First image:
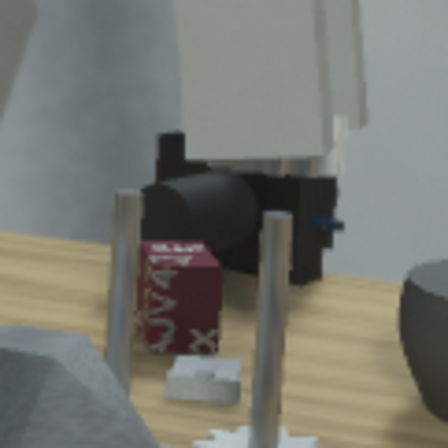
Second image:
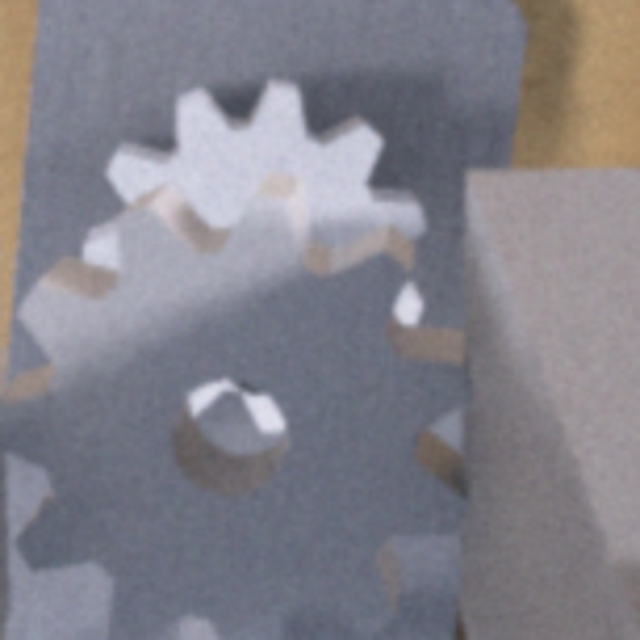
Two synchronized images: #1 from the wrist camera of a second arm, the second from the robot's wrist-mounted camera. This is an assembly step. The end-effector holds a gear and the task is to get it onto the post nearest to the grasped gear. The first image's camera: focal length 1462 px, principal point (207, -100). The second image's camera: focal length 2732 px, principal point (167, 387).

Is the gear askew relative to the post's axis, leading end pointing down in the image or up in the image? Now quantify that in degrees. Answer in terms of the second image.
Up, 1°
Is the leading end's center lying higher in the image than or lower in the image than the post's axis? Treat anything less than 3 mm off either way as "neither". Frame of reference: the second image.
neither
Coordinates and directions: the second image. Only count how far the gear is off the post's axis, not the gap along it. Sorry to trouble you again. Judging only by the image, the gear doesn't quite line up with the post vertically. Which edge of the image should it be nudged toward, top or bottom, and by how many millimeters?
Top, 1.6 mm
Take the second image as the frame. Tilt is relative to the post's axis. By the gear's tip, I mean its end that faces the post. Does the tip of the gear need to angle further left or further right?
Further left
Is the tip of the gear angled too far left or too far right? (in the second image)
Too far right
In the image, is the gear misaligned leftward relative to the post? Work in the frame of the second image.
Yes
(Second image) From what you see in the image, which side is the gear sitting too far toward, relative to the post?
The left
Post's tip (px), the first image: (278, 214)
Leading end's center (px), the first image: (273, 168)
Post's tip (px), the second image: (263, 350)
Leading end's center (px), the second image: (244, 400)
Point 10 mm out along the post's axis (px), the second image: (265, 379)
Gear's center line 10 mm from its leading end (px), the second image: (228, 439)
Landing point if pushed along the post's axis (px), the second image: (243, 377)
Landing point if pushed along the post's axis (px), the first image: (271, 212)
